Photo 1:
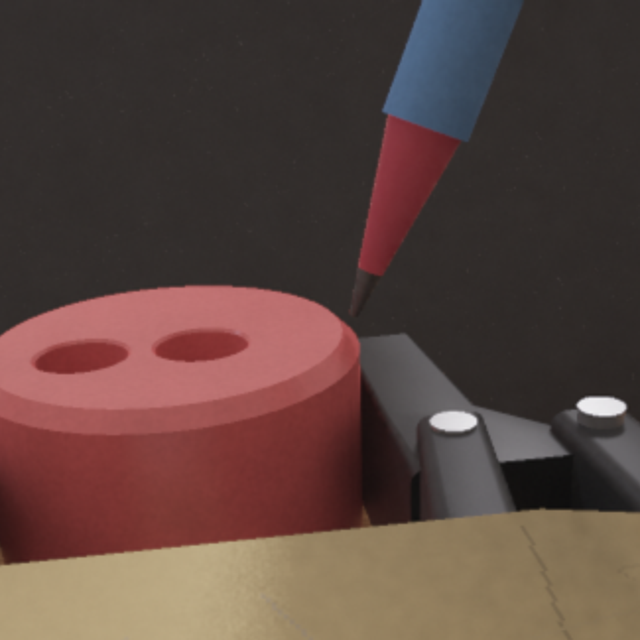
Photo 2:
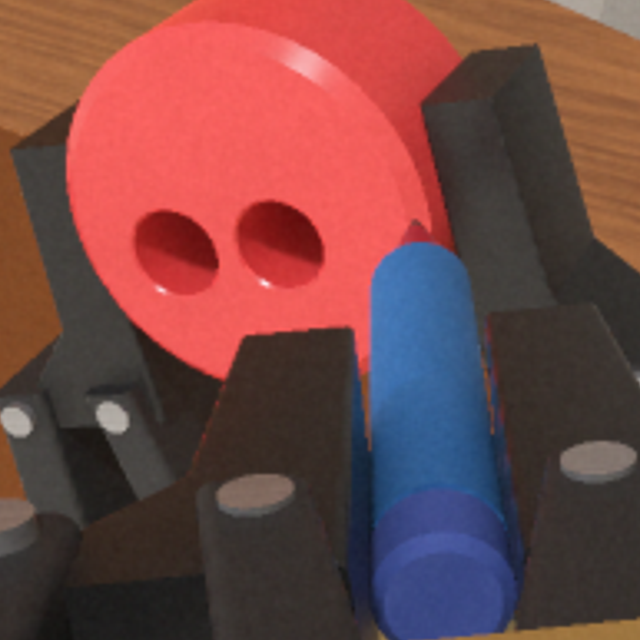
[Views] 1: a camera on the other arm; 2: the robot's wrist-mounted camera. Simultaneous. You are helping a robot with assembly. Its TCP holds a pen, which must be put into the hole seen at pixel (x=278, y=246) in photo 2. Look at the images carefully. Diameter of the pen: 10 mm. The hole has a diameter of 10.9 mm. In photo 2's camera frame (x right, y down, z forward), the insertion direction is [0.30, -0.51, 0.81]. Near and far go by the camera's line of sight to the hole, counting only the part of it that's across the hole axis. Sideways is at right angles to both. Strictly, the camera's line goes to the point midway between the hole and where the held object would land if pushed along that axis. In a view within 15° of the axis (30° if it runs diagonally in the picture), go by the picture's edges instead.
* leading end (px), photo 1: (353, 315)
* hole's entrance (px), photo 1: (201, 344)
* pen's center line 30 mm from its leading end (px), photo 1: (451, 57)
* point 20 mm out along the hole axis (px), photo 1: (185, 168)
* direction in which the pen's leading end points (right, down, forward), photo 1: [-0.32, 0.88, 0.35]
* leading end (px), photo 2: (415, 223)
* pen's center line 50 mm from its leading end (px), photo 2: (428, 397)
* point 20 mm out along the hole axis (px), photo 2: (201, 323)
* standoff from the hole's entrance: 1.0 mm
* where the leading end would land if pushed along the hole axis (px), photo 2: (419, 219)
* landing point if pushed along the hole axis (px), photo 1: (353, 324)
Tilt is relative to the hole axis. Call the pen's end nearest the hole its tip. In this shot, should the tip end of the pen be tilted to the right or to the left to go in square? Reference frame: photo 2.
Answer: It should be tilted to the right.
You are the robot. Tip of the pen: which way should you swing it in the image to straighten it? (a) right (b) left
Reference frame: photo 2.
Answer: a
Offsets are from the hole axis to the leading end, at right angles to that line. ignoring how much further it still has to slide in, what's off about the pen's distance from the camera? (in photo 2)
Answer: it's too close
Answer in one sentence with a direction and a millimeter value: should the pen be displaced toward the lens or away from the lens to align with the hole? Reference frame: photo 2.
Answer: It should be displaced 15.8 mm away from the lens.
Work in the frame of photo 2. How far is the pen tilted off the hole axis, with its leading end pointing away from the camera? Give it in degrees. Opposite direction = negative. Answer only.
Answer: 20
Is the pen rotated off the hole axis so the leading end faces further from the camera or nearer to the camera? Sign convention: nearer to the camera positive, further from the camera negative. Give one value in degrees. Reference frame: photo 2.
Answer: -20
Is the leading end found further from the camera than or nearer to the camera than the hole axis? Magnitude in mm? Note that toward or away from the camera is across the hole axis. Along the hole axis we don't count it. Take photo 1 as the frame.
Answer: further, 3.7 mm
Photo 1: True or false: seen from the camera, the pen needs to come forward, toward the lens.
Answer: True
